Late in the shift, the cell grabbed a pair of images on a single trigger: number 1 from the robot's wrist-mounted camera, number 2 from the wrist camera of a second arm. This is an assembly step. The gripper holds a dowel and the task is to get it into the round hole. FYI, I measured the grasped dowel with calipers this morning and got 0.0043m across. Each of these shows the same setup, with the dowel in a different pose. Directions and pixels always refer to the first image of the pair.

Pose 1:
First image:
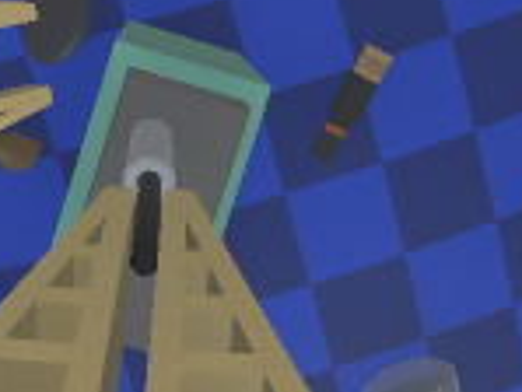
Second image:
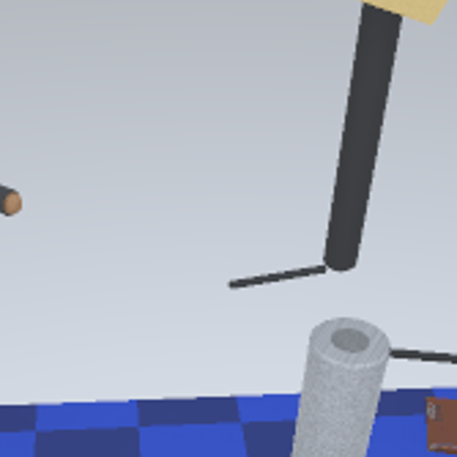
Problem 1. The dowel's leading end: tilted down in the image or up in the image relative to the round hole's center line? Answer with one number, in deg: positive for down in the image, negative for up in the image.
0

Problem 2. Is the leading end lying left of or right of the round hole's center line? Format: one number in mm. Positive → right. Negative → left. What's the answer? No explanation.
0.3

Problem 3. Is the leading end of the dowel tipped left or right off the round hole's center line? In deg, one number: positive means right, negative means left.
0
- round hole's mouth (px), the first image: [148, 182]

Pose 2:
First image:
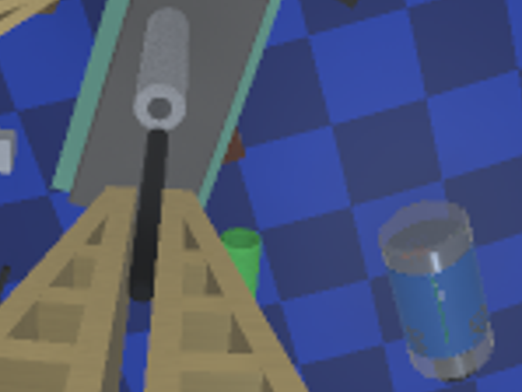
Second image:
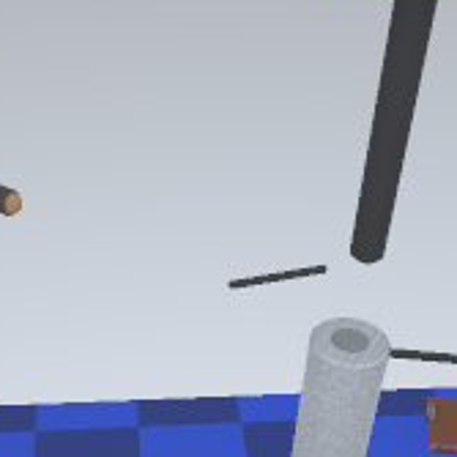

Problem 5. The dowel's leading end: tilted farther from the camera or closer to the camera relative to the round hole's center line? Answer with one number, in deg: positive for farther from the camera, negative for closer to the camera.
0

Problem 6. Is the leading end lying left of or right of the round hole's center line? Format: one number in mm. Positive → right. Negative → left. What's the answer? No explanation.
0.2

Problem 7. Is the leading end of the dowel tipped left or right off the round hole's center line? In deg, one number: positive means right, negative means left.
0
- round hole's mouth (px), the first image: [159, 108]
